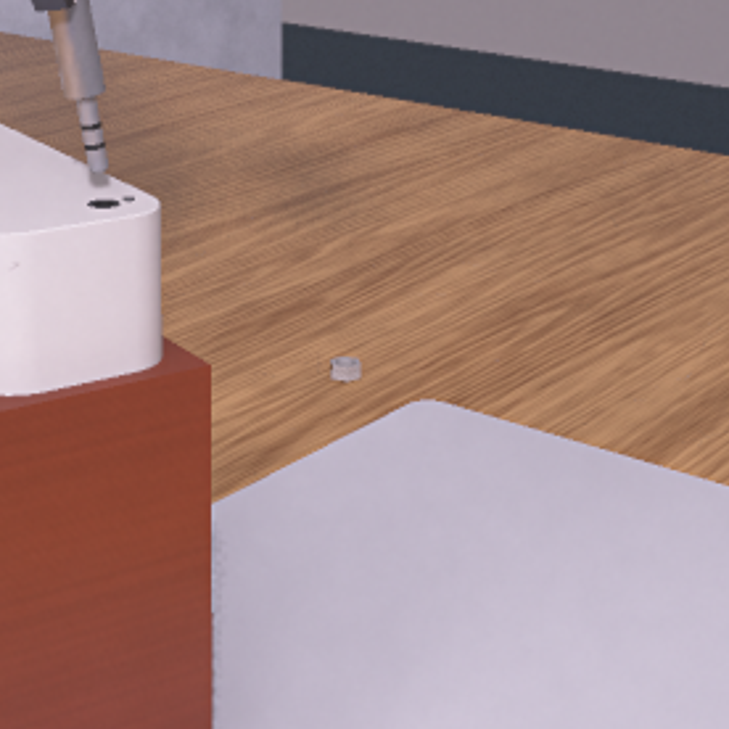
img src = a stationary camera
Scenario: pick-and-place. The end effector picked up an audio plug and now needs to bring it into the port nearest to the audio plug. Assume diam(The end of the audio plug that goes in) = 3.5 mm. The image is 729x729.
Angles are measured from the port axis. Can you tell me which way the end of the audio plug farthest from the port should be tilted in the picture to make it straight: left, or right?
Right
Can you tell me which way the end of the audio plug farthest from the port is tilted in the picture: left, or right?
Left
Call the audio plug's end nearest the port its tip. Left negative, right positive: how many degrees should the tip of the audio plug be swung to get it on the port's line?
-9°
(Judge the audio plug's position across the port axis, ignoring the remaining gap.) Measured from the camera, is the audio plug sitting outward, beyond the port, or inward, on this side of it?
Outward
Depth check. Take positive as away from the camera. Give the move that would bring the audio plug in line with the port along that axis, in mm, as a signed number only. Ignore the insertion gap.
-5.1
